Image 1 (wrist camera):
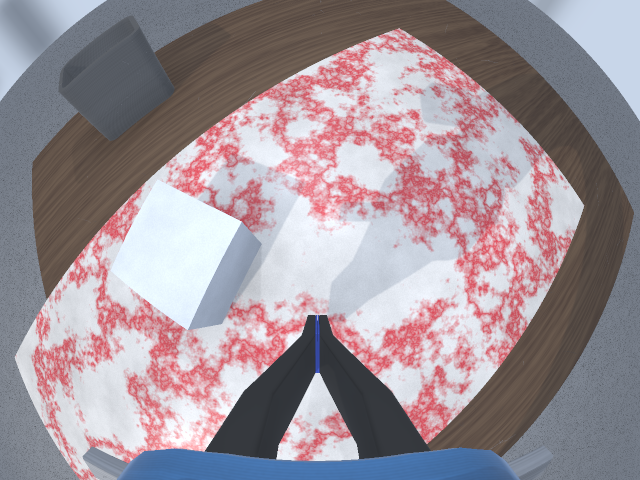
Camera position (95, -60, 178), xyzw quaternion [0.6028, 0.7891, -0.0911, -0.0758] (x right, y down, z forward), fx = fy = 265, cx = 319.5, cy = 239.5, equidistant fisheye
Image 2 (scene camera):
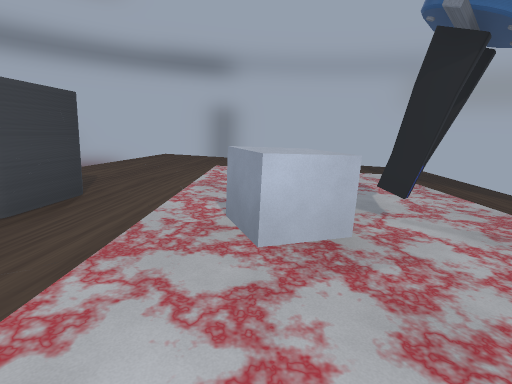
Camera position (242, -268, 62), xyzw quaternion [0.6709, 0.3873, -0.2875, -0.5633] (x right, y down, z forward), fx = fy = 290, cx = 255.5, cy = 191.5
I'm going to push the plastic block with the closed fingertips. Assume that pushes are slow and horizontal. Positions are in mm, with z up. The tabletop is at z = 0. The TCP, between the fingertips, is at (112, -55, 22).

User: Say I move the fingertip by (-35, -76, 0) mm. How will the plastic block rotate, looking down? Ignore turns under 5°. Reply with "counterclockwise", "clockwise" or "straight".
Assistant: counterclockwise
